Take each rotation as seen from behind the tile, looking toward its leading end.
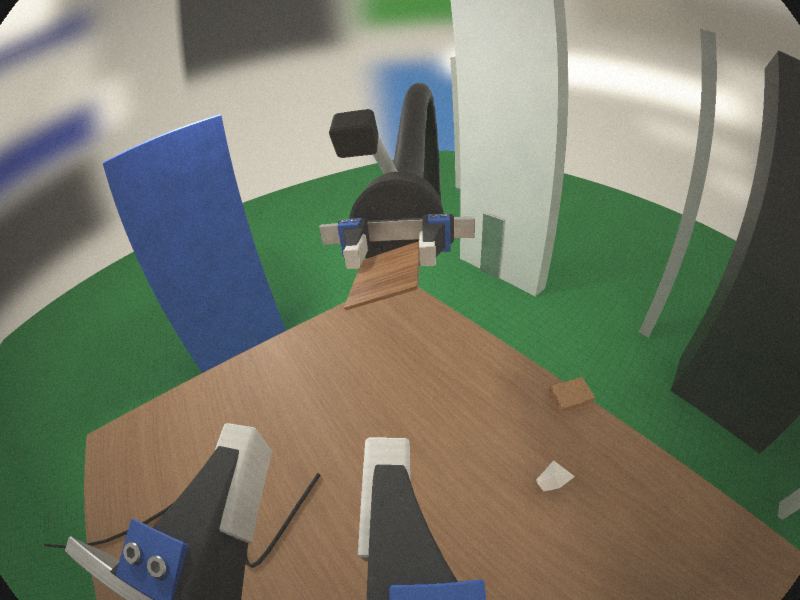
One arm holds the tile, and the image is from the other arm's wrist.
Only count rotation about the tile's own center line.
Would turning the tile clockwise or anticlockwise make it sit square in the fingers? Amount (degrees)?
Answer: 17° anticlockwise
